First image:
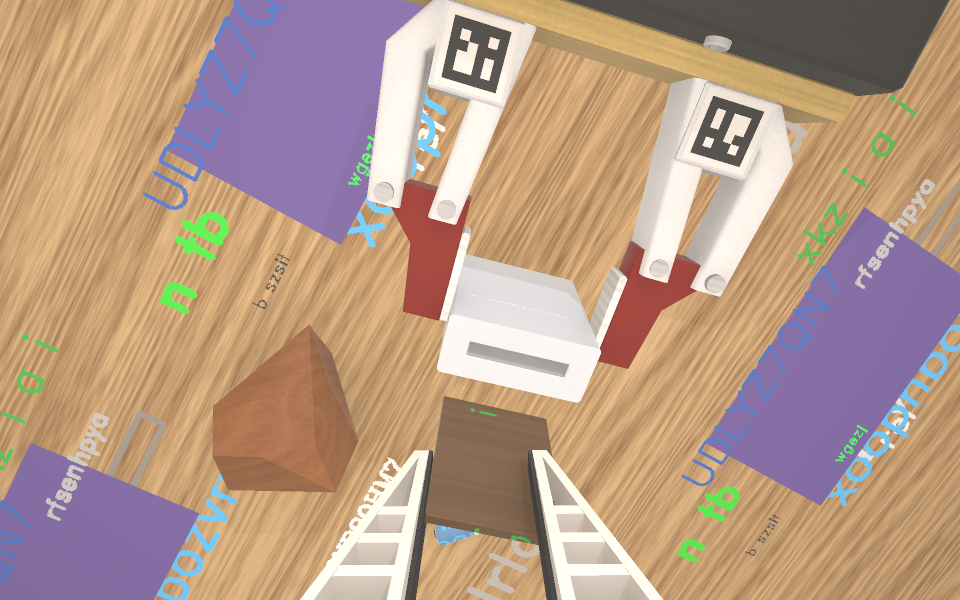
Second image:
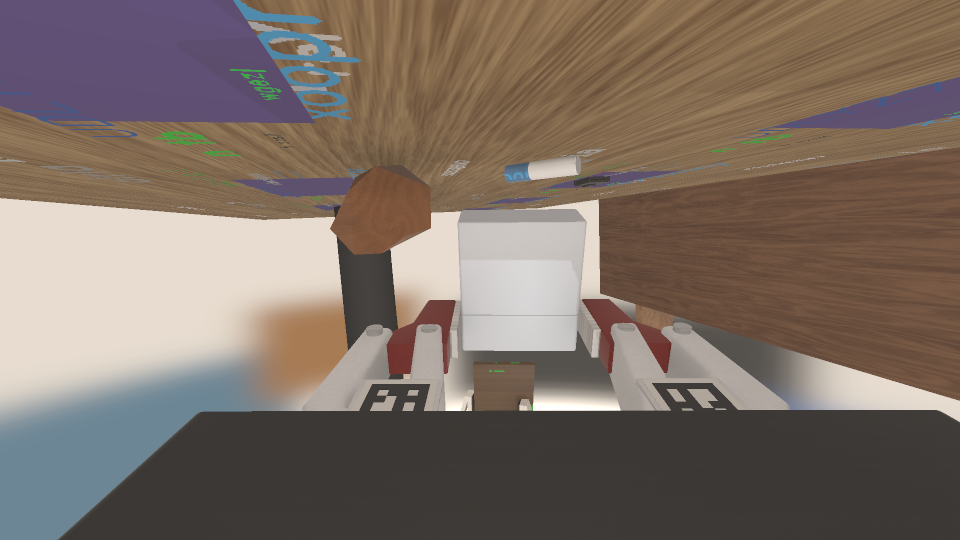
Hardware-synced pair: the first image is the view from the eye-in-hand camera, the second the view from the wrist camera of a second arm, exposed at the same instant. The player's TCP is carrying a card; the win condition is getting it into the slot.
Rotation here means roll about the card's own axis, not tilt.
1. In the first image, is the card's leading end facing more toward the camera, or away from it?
away
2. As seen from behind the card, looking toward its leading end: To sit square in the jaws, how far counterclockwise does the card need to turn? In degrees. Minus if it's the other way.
15
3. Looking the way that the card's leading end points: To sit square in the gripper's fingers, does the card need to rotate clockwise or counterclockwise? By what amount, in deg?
15° counterclockwise
